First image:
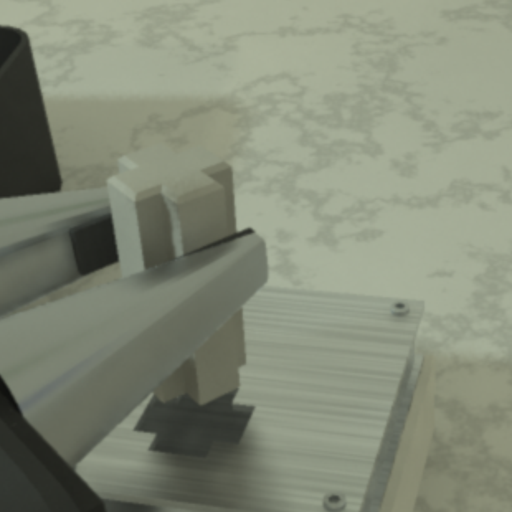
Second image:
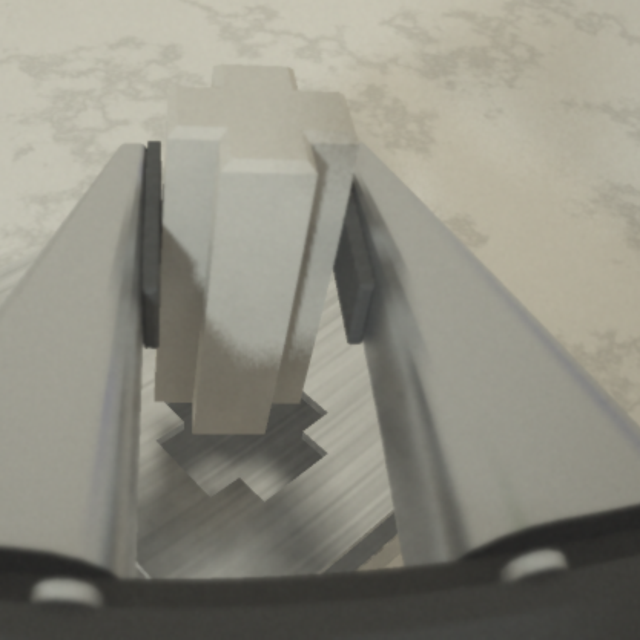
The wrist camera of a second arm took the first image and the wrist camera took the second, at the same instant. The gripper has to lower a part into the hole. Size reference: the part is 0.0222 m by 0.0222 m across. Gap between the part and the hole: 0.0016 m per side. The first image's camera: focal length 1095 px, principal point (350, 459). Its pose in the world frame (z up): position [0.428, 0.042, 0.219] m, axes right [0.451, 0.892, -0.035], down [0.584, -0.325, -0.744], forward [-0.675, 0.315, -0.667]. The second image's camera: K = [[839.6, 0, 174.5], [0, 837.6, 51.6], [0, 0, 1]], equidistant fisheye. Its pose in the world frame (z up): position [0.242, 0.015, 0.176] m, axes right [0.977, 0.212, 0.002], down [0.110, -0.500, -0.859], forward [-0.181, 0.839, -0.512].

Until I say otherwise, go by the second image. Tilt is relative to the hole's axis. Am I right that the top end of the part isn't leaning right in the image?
No
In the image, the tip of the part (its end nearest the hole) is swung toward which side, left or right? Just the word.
left
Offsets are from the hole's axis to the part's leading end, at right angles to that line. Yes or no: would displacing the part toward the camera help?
Yes
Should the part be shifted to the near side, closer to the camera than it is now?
Yes
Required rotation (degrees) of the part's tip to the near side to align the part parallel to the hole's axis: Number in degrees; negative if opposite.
-1.4
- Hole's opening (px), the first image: (194, 418)
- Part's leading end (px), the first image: (193, 375)
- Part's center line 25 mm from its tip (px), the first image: (182, 283)
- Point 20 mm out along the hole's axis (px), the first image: (182, 347)
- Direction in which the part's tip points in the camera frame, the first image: [-0.01, 0.73, 0.68]
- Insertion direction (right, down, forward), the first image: [0.04, 0.74, 0.67]
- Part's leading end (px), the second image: (225, 380)
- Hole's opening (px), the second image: (243, 427)
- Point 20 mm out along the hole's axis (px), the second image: (251, 353)
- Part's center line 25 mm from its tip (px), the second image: (240, 269)
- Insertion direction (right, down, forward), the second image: [0.00, 0.86, 0.51]
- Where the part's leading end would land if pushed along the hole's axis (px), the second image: (222, 412)
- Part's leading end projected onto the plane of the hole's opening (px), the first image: (198, 406)
